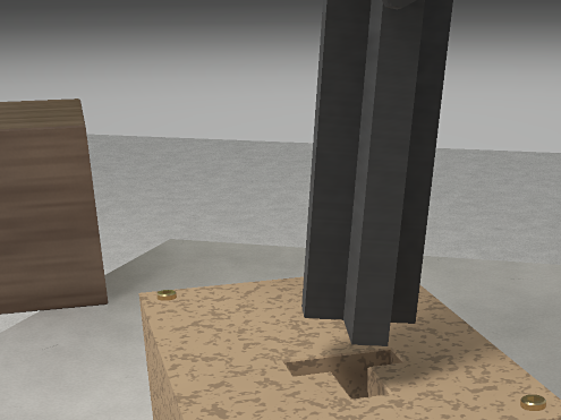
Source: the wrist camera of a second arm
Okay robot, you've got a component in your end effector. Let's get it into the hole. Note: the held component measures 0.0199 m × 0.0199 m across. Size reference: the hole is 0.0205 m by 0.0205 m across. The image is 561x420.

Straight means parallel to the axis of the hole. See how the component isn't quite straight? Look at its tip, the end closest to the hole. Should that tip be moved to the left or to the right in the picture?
Right
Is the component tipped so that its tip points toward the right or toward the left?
Its tip points toward the left.
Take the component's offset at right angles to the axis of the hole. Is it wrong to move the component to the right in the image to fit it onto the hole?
Yes
